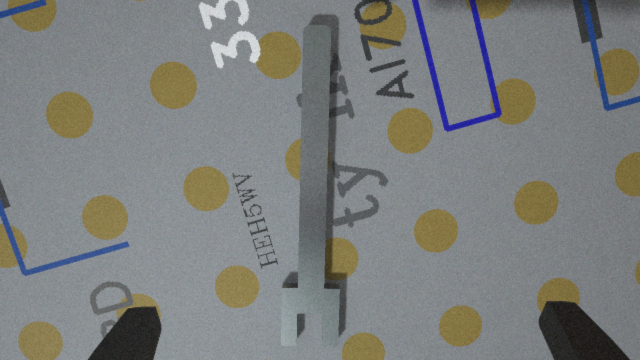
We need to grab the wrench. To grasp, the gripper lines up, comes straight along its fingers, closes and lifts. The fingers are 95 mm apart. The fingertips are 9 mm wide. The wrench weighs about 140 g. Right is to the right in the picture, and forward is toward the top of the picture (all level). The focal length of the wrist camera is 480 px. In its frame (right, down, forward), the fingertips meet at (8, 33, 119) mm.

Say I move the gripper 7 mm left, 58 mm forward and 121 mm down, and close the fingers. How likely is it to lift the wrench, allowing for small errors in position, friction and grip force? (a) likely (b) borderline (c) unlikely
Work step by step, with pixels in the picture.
Open fingertips: (217, 98) and (413, 97)
Their height above the table: 5 mm
Way in: clear.
The fingers overlap it by 6 mm from their tips.
Width at the pads: 13 mm
Once gripped, the pads press on it head-on.
Weight: about 140 g
Center of mass: (312, 205)
The pads can hold that.
Answer: a

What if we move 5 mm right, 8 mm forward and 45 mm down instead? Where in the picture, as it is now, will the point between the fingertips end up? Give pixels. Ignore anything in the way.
(355, 238)

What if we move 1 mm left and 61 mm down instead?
(334, 248)

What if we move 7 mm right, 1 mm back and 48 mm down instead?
(359, 261)

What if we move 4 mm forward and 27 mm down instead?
(344, 266)

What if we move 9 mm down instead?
(348, 299)

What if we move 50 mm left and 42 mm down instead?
(190, 264)
